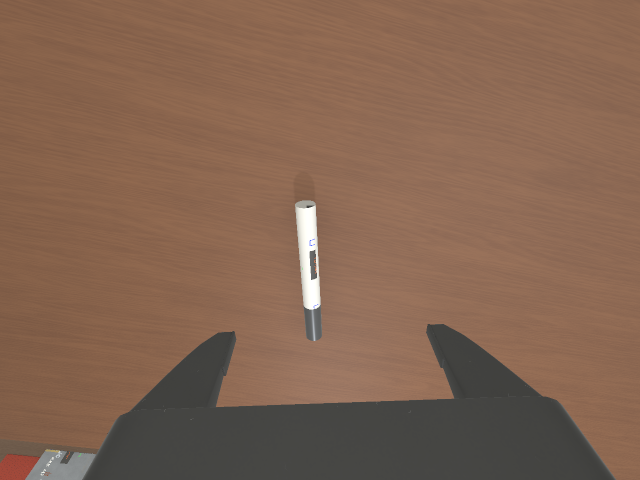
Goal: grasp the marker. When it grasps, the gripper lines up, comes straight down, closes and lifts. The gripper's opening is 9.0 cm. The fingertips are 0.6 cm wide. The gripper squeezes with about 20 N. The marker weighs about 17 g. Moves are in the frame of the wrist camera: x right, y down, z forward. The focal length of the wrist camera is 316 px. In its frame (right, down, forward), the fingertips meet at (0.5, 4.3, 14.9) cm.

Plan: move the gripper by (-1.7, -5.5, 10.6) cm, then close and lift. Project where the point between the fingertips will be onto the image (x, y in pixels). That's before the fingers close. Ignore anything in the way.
(304, 225)

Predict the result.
It's held firmly, and lifts cleanly.

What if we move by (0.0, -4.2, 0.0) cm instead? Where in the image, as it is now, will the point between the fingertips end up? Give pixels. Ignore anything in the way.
(330, 243)

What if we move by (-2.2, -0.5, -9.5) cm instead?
(223, 460)
